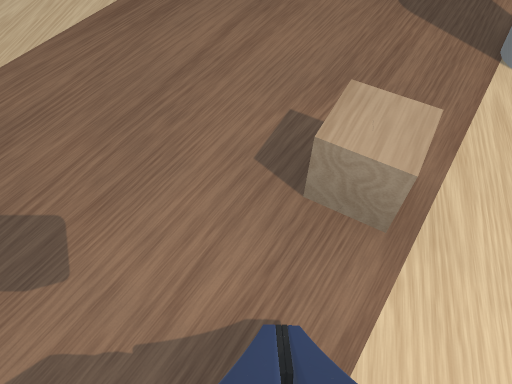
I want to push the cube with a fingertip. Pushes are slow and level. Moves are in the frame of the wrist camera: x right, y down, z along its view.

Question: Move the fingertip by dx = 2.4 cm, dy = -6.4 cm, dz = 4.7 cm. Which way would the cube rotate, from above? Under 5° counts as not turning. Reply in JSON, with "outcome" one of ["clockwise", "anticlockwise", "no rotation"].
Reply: {"outcome": "clockwise"}

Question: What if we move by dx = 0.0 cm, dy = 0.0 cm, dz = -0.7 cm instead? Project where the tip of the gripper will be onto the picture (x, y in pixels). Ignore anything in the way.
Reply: [282, 345]

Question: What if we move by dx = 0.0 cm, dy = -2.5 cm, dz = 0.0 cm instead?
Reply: [280, 274]
